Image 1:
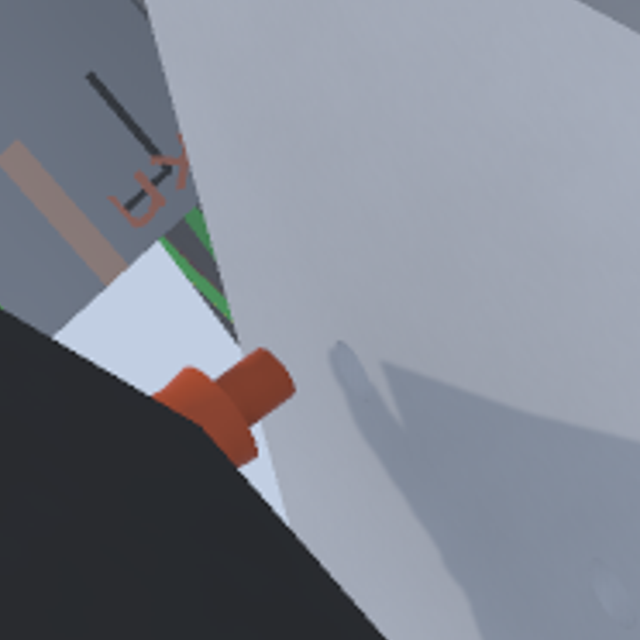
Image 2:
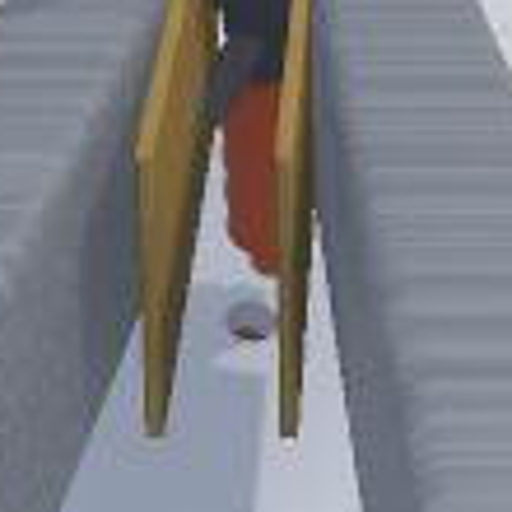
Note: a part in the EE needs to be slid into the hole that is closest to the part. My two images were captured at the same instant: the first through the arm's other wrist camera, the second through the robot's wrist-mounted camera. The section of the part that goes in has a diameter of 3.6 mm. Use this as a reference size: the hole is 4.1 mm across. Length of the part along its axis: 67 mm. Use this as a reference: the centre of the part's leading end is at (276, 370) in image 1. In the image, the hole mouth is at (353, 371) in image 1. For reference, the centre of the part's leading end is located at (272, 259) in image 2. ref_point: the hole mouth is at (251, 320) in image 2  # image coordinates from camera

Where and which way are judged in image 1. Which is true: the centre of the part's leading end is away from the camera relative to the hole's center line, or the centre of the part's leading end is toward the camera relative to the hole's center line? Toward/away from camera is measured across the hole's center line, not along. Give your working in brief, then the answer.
Image 1: tip at (276, 370), hole at (353, 371)
Image 2: tip at (272, 259), hole at (251, 320)
Let g be the gap along the axis, d the offset away from image 1's camera, and s the offset downward in image 1
s ≈ -2.0 mm
In image 1 it looks 4.1 mm out along the axis: 0.95 g + 0.31 d = 4.1
In image 2 it looks 4.8 mm out along the axis: 0.67 g + 0.69 d - 0.27 s = 4.8
Solving: g = 3.4 mm, d = 2.9 mm
Answer: away
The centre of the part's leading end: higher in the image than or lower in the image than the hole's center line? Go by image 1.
higher
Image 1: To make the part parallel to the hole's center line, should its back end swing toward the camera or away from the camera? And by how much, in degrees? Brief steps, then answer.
If it were straight, the part would be seen about 73° from end-on
It's seen about 72° from end-on
Its back end leans 73 - 72 = 1° toward the camera, so its tip points away from the camera
Answer: away, 1°
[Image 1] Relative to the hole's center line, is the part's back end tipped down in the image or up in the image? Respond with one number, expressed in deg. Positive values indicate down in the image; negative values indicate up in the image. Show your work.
Tip at (276, 370)
10 mm back along its center line: (148, 465)
If it were straight, that would be at (131, 439)
The difference has a component of 31.2 px down in the image
At about 16.91 px/mm, that's 31.2 / 16.91 = 1.8 mm
Its back end leans asin(1.8 / 10) = 10° that way, so its tip points up in the image
Answer: 10
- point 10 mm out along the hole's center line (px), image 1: (206, 440)
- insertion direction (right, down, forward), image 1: [0.91, -0.40, 0.15]
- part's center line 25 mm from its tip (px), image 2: (260, 29)
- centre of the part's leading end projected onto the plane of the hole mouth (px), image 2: (266, 290)
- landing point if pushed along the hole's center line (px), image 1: (325, 348)
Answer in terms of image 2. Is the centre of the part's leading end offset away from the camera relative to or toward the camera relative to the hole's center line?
away
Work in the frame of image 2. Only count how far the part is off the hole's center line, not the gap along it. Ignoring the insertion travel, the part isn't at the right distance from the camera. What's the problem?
It's too far from the camera.
